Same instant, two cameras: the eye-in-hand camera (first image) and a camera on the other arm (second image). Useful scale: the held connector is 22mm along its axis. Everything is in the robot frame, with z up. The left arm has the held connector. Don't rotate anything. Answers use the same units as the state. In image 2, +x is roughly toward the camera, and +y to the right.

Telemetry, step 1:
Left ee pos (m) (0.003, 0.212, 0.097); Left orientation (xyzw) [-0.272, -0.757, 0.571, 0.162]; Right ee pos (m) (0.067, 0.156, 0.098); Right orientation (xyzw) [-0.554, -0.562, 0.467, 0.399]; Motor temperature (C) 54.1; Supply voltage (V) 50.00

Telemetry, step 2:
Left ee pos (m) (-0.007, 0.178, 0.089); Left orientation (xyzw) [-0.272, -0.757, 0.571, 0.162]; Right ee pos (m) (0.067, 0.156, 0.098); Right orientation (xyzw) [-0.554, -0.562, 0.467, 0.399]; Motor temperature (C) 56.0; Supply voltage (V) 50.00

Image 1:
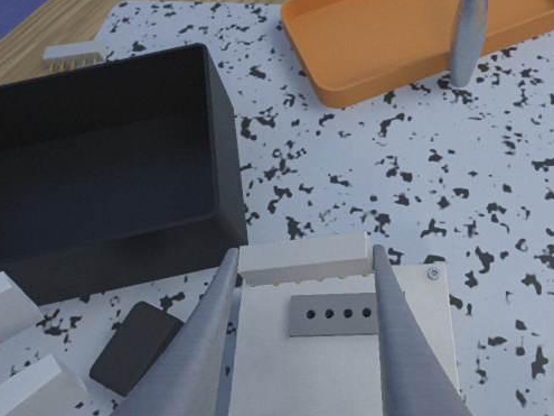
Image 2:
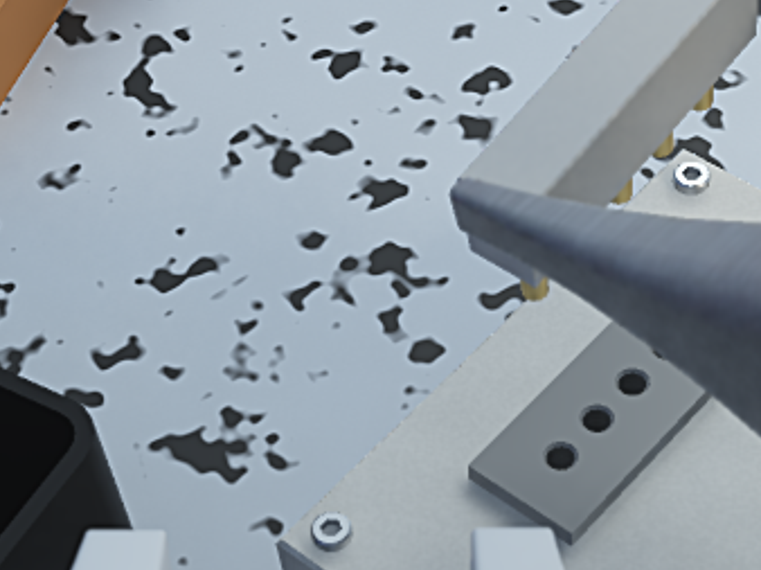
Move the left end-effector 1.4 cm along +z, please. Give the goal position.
(-0.007, 0.178, 0.103)
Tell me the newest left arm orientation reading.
[-0.272, -0.757, 0.571, 0.162]
